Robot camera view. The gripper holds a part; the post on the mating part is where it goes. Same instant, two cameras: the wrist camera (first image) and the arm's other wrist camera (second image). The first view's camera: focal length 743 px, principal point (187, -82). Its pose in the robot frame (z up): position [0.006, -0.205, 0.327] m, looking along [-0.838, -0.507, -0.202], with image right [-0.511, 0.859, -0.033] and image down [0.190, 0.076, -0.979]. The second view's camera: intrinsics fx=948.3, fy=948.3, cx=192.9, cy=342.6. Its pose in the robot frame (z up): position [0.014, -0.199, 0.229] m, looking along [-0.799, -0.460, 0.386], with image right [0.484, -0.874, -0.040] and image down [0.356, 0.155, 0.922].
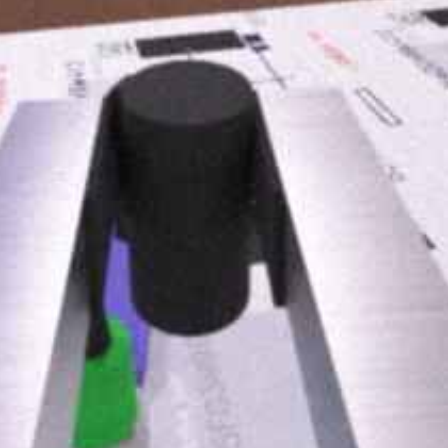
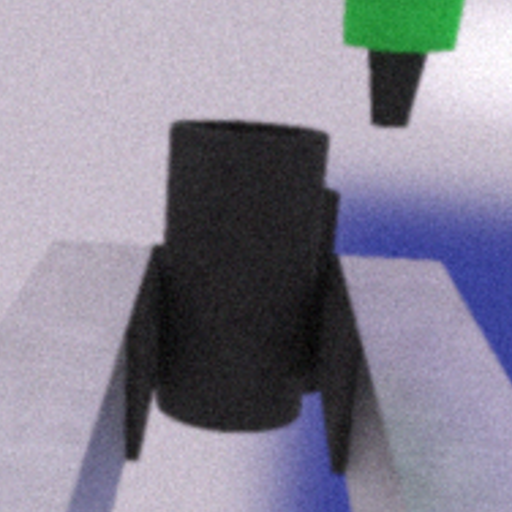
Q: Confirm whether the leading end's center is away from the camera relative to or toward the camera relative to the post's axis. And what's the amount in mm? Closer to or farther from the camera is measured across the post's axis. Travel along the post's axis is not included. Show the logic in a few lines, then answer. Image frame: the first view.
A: The first view: leading end at (190, 289), post at (87, 293)
The second view: leading end at (249, 127), post at (389, 125)
Let g be the gap along the axis, d the offset away from the first view's camera, and s the offset to the right in the first view
s ≈ 15.9 mm
In the first view it looks -1.6 mm out along the axis: 0.79 g + 0.61 d - 0.05 s = -1.6
In the second view it looks 1.4 mm out along the axis: 0.99 g - 0.16 d + 0.01 s = 1.4
Solving: g = 0.9 mm, d = -2.4 mm
=> Toward, 2.4 mm

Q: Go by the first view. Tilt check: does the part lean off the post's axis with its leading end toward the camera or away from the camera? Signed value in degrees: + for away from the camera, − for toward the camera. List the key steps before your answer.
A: Leading end at (190, 289)
30 mm back along its center line: (187, 116)
If it were straight, that would be at (183, 108)
The difference has a component of 7.6 px toward the camera
At about 3.21 px/mm, that's 7.6 / 3.21 = 2.4 mm
Its back end leans asin(2.4 / 30) = 5° that way, so its leading end points away from the camera
=> 5
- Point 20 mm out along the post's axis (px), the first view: (79, 176)
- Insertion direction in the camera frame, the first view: [0.03, 0.98, 0.20]
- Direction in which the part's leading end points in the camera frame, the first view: [0.01, 0.96, 0.28]
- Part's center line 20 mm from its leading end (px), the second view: (236, 294)
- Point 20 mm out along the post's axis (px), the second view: (369, 288)
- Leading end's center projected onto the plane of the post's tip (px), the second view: (250, 120)
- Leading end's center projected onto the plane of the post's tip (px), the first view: (190, 294)

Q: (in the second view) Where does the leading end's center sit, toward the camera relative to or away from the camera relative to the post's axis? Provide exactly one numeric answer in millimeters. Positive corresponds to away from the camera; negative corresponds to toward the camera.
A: -2.5

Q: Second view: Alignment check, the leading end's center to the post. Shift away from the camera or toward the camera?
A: Away

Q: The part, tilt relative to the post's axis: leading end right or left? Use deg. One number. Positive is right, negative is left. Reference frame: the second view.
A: 1

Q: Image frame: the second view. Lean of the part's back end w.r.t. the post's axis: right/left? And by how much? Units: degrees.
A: Left, 1°
